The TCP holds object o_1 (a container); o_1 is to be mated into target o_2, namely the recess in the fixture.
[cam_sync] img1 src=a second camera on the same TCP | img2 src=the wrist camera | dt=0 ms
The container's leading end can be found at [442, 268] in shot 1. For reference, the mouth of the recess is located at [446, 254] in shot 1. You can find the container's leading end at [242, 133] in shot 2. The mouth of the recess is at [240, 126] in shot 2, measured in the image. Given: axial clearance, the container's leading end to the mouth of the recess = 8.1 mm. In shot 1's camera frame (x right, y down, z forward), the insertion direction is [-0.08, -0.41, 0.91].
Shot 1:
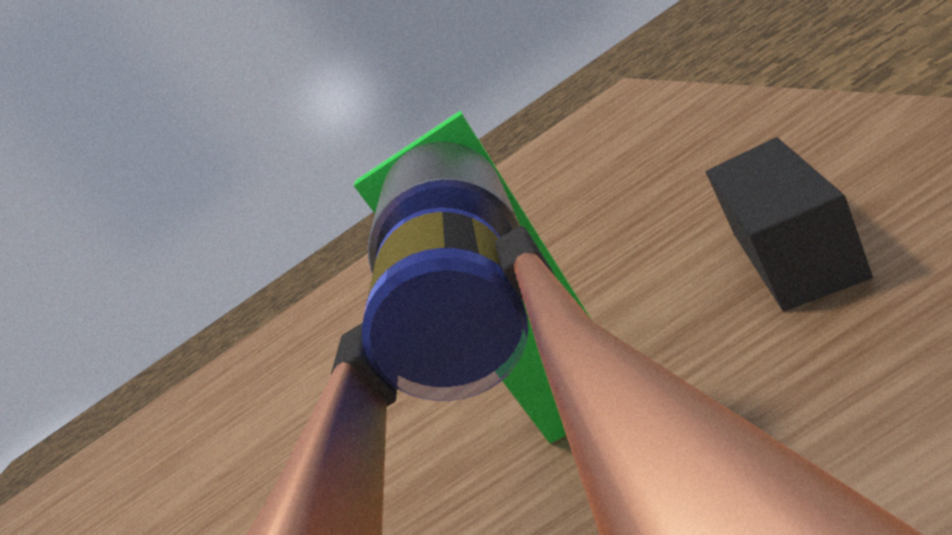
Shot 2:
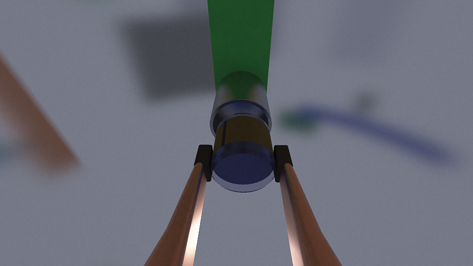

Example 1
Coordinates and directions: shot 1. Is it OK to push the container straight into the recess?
No. Shift the container 1.5 mm right. Then guide it straight in.
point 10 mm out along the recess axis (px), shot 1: [447, 268]
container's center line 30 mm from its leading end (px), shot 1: [445, 320]
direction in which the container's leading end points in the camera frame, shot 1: [-0.07, -0.42, 0.91]
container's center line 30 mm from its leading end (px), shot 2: [243, 164]
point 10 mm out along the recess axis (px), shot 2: [240, 135]
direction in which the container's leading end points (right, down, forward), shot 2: [0.02, -0.62, 0.78]
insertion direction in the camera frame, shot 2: [0.03, -0.62, 0.78]
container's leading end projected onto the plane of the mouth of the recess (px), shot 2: [242, 126]
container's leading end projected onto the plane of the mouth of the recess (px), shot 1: [442, 257]
